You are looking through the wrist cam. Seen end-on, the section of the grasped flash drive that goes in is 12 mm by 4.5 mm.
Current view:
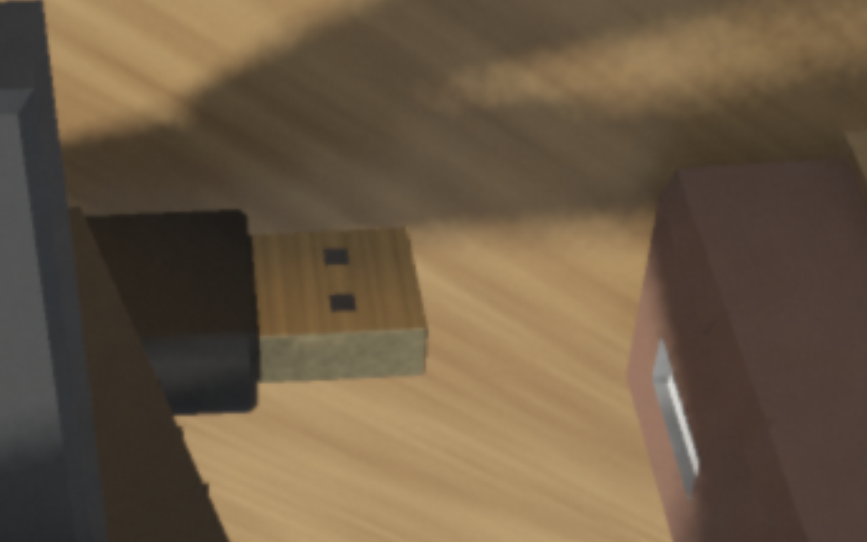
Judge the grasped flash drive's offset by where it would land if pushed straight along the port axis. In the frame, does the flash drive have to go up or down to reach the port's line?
It has to go down in the frame.

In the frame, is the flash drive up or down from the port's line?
It's up from the line in the frame.

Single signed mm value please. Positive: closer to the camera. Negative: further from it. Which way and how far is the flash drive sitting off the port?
7

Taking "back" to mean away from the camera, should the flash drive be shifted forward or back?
back
